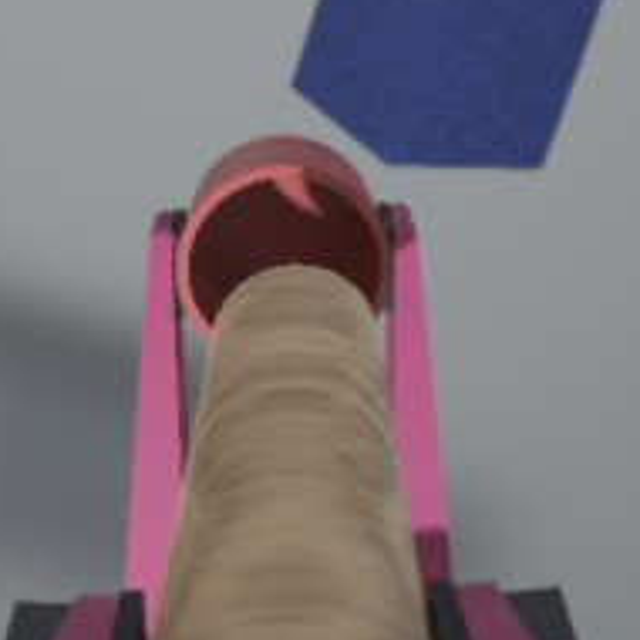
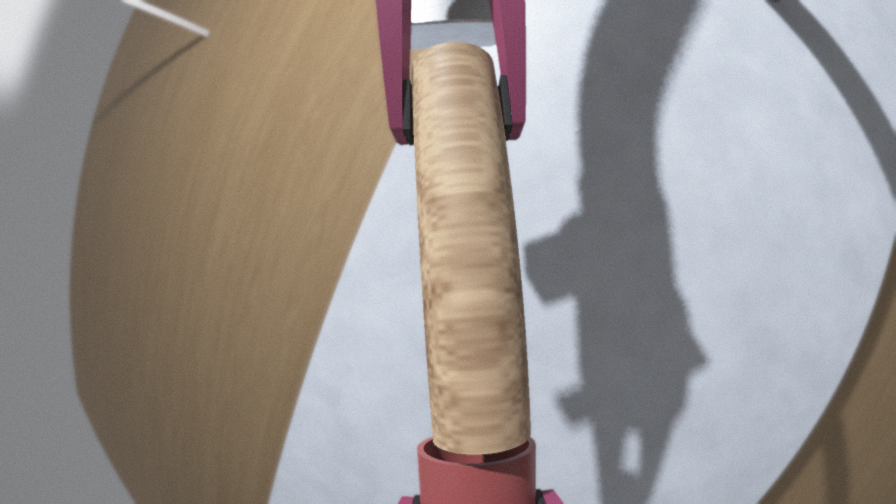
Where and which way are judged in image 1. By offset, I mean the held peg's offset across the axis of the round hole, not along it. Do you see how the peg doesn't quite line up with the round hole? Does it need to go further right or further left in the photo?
It needs to go further left.

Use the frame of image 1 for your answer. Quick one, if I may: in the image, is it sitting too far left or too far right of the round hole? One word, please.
right

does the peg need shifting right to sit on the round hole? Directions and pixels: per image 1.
no

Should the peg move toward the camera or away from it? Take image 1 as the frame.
toward

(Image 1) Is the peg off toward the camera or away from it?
away

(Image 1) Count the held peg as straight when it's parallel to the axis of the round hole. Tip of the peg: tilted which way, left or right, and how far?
2° to the right

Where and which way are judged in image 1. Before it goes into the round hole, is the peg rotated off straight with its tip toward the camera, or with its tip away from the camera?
It's rotated with its tip toward the camera.
